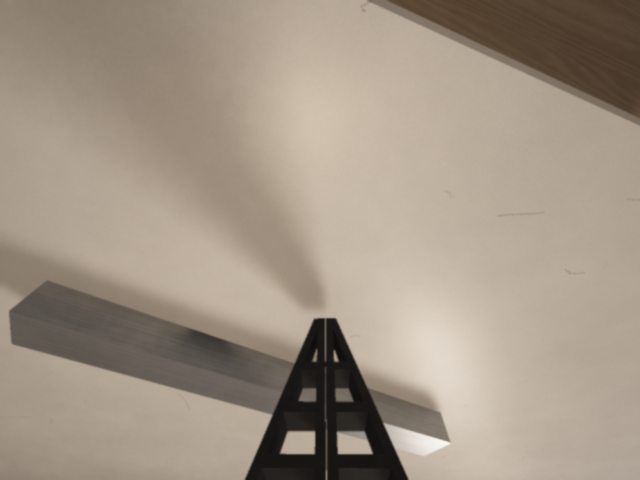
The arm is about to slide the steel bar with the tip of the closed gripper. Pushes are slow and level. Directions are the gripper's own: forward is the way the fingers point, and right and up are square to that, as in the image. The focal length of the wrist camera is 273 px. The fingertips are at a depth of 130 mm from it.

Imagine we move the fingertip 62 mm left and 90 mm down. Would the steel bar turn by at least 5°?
Yes.

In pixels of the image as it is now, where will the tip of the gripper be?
[232, 415]
